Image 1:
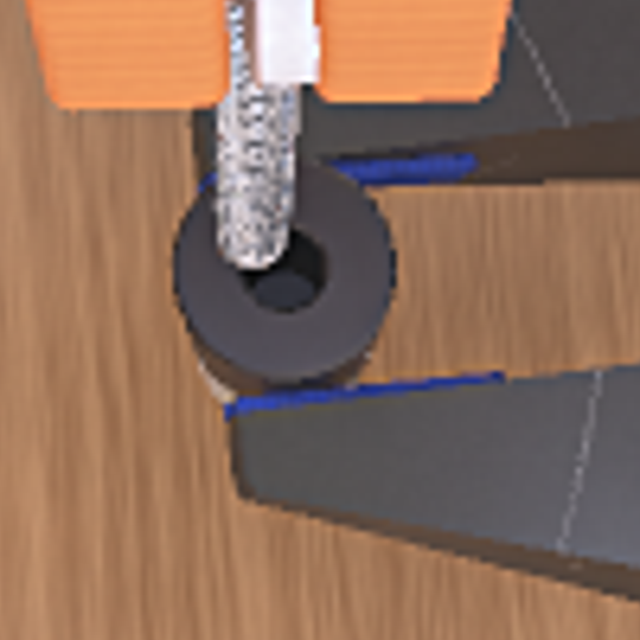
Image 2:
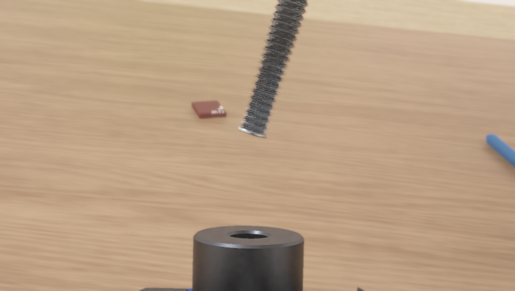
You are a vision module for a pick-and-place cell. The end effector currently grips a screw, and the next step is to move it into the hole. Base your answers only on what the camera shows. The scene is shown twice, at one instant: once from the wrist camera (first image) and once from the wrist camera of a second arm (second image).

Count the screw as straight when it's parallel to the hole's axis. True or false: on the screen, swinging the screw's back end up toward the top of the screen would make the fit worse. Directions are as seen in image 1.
True

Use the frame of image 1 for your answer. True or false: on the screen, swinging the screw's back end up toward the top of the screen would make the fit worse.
True
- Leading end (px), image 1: (252, 235)
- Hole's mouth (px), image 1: (284, 267)
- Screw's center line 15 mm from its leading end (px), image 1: (255, 130)
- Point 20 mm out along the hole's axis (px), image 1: (285, 222)
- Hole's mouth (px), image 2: (248, 234)
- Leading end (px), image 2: (252, 134)
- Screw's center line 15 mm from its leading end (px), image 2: (280, 41)
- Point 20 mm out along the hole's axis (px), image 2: (252, 103)
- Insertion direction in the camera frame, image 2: [-0.02, 1.00, 0.02]
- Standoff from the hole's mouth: 15.3 mm
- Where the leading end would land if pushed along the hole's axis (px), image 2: (249, 231)
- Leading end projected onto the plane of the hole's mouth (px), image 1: (254, 268)
